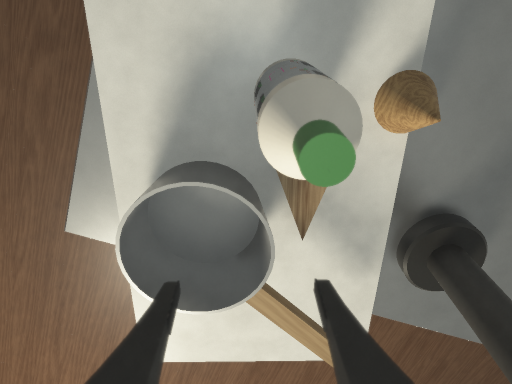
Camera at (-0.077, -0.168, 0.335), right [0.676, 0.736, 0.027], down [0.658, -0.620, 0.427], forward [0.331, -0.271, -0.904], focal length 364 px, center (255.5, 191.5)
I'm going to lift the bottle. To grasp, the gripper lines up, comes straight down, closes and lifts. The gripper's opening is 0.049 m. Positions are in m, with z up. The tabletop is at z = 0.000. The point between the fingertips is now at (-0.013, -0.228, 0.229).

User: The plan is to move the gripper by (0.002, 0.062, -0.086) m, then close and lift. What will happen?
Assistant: A finger catches its edge, and pushes it aside.

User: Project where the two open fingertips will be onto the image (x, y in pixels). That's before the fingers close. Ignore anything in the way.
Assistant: (287, 118) and (378, 118)

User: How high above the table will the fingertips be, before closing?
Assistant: 0.143 m
